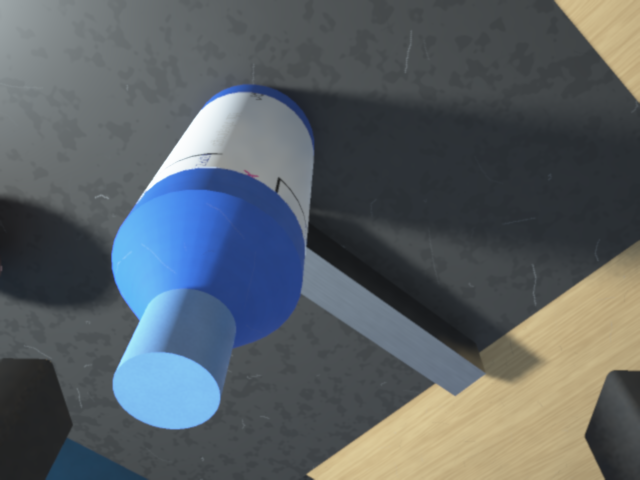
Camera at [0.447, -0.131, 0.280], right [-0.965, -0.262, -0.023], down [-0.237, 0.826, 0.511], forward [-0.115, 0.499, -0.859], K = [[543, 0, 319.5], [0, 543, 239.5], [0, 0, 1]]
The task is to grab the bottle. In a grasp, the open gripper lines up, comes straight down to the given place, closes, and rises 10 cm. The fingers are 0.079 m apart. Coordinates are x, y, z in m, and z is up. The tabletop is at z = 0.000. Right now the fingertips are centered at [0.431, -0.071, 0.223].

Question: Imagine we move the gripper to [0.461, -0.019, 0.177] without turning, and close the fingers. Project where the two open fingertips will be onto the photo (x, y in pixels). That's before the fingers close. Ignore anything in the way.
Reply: [19, 374] and [316, 380]

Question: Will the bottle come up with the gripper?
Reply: Yes

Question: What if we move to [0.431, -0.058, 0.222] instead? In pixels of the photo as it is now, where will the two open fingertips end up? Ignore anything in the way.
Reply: [64, 446] and [548, 457]

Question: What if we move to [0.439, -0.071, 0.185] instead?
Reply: [102, 248] and [482, 254]
